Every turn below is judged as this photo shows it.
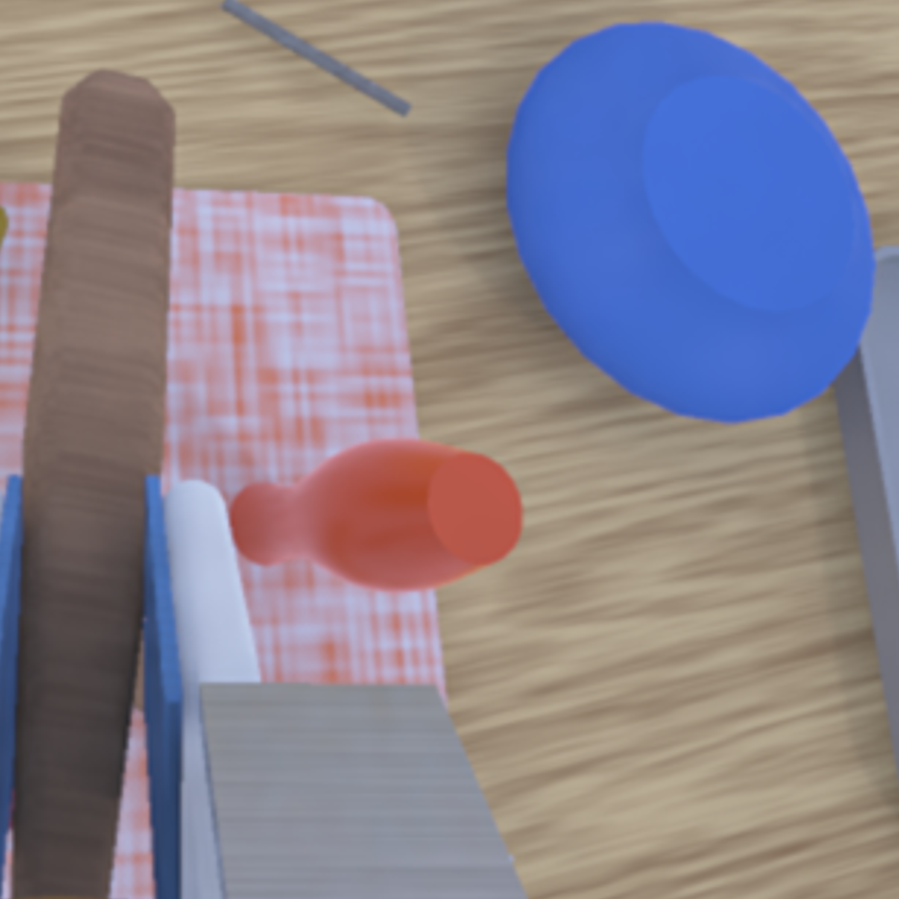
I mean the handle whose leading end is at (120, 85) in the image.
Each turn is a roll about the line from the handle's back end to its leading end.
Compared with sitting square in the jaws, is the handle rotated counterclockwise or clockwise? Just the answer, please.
clockwise
